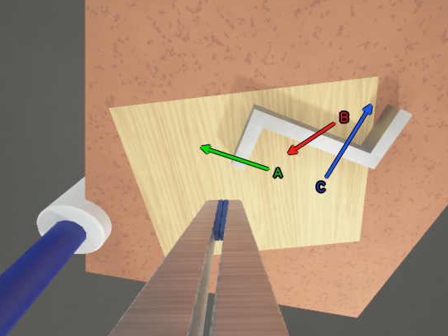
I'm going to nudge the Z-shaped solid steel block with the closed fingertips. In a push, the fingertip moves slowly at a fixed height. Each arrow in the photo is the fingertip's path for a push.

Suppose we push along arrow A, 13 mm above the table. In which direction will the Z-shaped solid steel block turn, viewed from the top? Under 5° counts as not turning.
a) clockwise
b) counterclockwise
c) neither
a
